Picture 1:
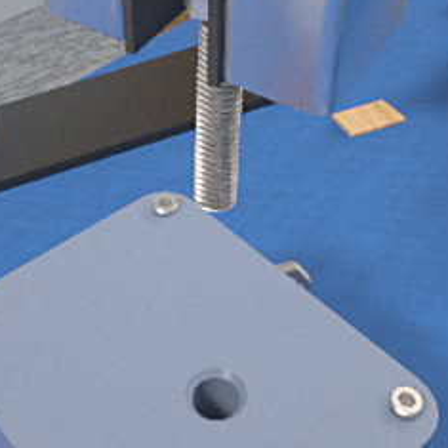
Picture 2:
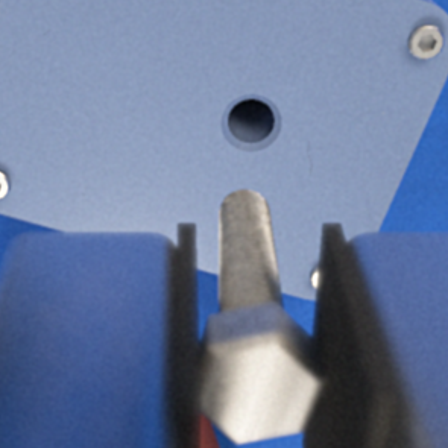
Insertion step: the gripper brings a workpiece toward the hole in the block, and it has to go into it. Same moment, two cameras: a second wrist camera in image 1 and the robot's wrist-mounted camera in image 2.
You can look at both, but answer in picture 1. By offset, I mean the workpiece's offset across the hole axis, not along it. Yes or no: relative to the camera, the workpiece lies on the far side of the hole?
Yes
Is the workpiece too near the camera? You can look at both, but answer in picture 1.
No
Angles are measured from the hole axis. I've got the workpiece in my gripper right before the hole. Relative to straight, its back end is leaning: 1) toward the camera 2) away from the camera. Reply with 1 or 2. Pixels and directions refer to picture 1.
2
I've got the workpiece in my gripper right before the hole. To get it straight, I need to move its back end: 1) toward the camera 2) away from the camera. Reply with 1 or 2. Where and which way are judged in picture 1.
1
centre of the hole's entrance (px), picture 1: (216, 394)
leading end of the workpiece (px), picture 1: (214, 199)
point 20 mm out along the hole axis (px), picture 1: (218, 302)
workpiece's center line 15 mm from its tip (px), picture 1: (218, 108)
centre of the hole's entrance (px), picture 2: (251, 123)
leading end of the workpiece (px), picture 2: (244, 211)
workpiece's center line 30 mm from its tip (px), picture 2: (254, 356)
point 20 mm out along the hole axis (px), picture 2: (256, 173)
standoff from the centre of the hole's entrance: 36.7 mm
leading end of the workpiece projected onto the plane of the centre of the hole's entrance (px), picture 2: (237, 109)
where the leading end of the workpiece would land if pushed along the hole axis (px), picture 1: (211, 376)
